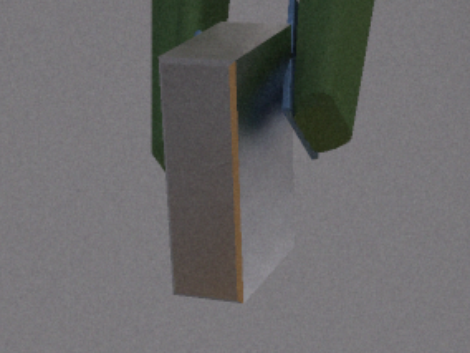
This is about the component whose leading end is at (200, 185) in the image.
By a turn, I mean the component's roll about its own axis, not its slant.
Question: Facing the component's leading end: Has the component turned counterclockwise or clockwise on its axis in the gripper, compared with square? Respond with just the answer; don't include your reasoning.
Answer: Clockwise
